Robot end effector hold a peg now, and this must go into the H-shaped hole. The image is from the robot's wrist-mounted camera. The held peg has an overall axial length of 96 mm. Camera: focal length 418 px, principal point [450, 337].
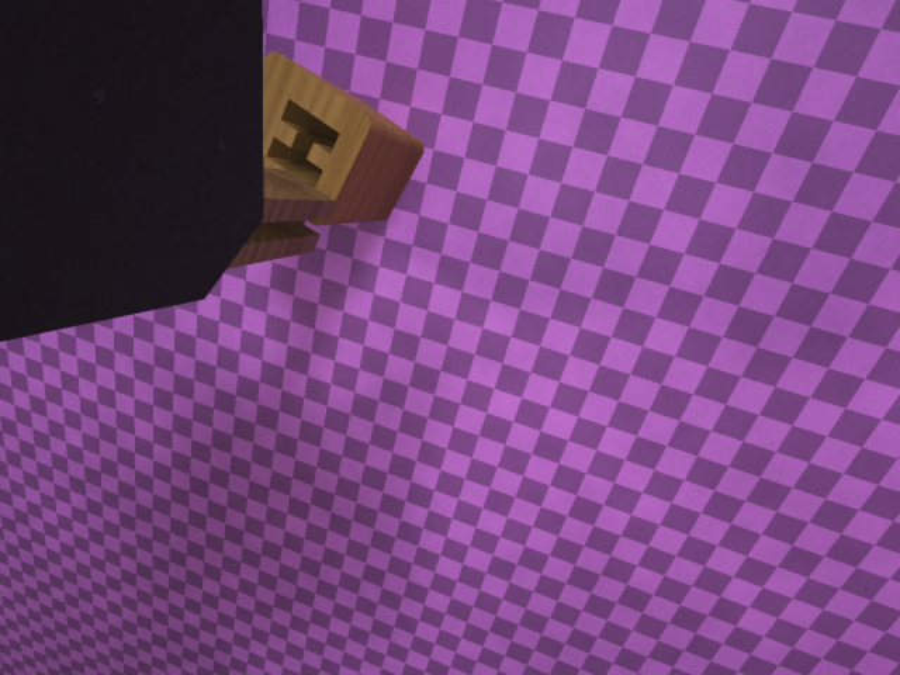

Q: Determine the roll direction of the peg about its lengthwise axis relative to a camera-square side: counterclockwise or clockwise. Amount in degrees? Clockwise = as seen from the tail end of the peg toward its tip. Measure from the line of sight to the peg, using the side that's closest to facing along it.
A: Clockwise, 31°

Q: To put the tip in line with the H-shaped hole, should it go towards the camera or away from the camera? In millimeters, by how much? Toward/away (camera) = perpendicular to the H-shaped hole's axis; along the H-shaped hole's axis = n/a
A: Towards, 0.5 mm

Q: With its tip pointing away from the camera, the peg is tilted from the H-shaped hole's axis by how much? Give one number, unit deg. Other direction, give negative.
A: 2
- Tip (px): [299, 211]
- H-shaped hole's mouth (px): [302, 145]
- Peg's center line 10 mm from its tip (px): [278, 212]
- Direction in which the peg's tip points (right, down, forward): [0.19, -0.29, 0.94]
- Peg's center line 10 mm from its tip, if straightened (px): [277, 212]
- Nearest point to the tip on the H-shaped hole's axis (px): [301, 144]
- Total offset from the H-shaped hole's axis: 16.4 mm
